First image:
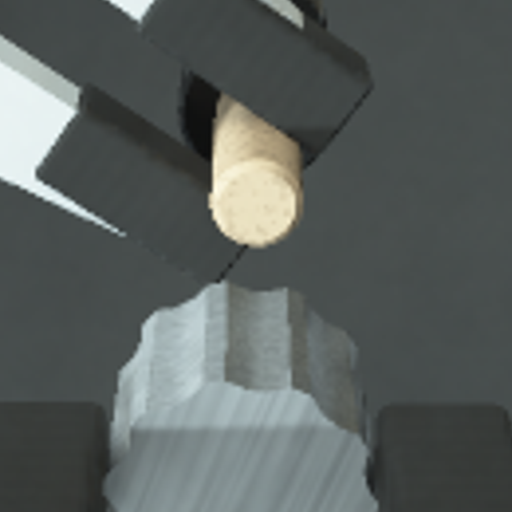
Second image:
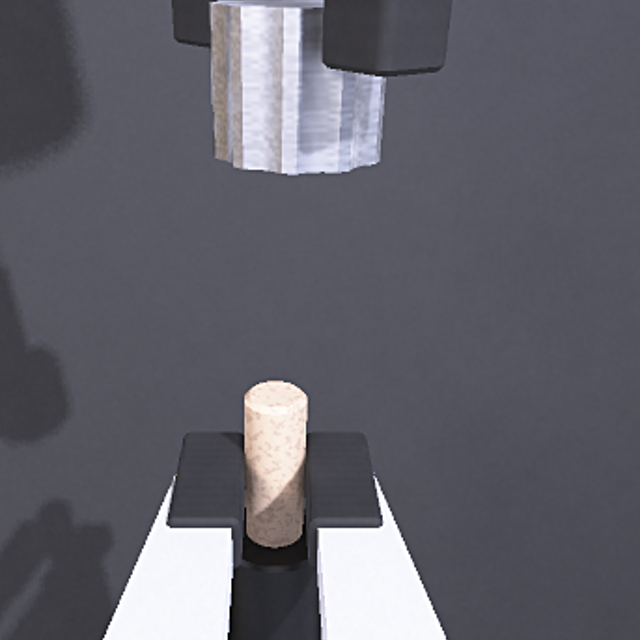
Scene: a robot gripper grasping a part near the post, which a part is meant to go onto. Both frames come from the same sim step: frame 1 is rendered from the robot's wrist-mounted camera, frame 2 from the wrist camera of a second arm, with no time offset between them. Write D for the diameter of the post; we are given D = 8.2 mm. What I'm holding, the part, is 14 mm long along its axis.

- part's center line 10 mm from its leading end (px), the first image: (241, 466)
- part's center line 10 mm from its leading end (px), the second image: (300, 48)
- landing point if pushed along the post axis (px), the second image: (292, 393)
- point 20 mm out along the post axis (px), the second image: (277, 240)
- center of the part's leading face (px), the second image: (297, 154)
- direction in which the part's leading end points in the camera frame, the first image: [0.01, -0.53, 0.85]
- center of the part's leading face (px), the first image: (242, 391)
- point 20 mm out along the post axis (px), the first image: (258, 311)
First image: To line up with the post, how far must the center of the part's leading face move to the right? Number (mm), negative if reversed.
+1.2
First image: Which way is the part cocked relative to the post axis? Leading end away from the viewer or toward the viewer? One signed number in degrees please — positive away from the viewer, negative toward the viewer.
0
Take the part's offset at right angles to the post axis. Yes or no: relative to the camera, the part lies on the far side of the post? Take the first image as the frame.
Yes
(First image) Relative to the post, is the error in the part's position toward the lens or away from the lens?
Away from the lens
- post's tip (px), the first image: (257, 206)
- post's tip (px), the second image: (275, 393)
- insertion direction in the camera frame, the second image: [-0.01, 0.83, 0.55]
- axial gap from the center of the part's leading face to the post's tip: 29.4 mm
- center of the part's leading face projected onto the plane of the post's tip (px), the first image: (243, 224)
